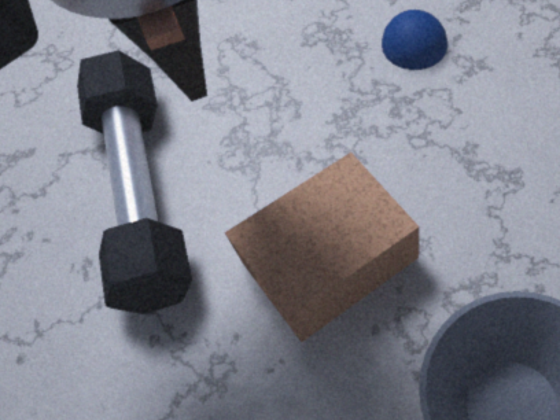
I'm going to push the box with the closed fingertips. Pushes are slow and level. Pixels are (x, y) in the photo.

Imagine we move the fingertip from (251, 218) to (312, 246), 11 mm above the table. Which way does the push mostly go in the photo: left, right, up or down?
right

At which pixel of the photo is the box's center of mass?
(326, 245)

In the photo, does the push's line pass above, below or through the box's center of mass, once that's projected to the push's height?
Through it

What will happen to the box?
It slides along with almost no turn.
